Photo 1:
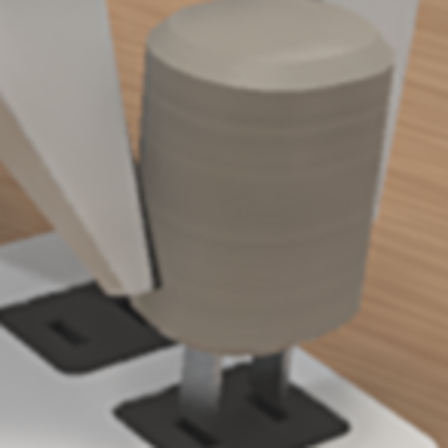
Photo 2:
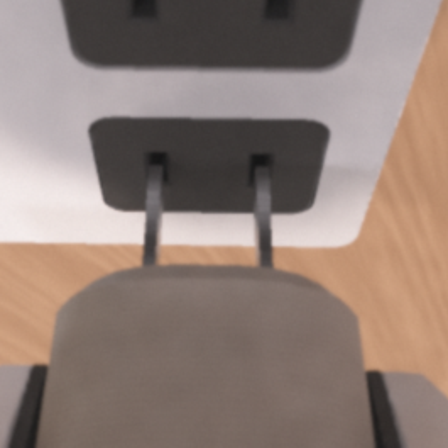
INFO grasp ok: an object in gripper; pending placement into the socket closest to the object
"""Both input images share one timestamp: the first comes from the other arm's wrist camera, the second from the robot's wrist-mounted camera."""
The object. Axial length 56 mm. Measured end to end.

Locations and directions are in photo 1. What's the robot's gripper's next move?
It's lined up and straight, so slide it straight in.
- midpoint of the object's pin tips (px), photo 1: (231, 410)
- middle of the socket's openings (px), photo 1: (232, 418)
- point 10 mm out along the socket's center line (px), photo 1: (240, 356)
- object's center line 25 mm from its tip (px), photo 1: (250, 248)
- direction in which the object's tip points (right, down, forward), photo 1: [-0.03, 0.85, 0.53]
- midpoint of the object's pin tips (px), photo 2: (208, 177)
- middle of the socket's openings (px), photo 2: (208, 170)
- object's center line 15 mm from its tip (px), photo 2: (207, 298)
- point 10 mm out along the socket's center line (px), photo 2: (207, 246)
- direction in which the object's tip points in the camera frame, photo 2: [0.02, -0.75, 0.66]
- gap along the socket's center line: 1.2 mm
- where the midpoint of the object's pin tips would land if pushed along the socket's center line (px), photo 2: (208, 168)
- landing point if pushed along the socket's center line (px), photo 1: (230, 417)
